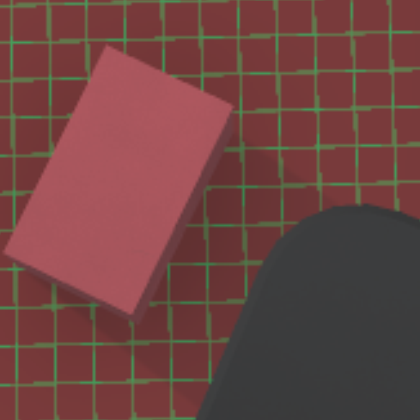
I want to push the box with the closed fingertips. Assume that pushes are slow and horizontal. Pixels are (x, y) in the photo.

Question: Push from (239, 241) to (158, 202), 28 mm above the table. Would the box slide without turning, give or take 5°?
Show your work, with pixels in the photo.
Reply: In the photo, it goes mostly left.
The center of mass is at (123, 189).
The push's line passes through the center of mass.
Pushing left, through the center of mass, slides it with almost no turn.
Answer: Yes.
